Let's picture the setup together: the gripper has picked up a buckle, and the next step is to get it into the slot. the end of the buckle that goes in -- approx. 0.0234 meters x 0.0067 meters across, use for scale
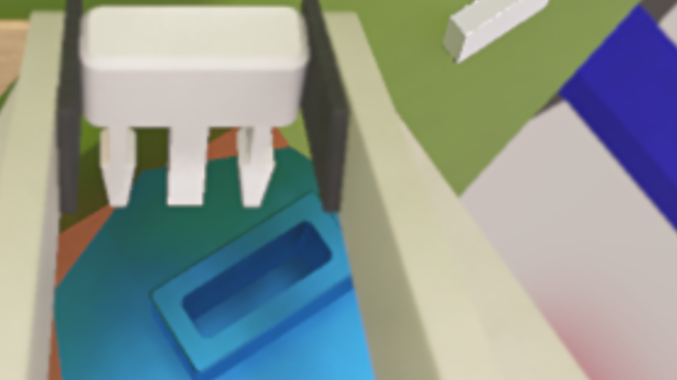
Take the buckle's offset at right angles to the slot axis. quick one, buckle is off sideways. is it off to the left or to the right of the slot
to the left
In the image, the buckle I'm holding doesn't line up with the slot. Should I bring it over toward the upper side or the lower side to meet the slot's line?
lower
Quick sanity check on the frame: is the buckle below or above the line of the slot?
Above
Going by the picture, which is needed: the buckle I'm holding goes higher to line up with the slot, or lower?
lower
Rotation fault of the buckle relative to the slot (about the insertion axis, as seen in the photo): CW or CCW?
CW
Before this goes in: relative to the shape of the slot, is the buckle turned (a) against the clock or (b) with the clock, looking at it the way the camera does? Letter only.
b
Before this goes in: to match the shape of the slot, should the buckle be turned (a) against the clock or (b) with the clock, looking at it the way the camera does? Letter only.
a
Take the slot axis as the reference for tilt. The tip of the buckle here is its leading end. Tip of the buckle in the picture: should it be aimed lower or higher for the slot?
higher
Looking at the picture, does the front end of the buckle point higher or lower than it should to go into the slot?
lower
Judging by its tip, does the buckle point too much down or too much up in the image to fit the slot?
down
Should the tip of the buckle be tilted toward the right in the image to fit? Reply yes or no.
yes
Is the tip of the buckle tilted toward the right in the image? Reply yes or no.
no
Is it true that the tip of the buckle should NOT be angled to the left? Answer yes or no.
yes
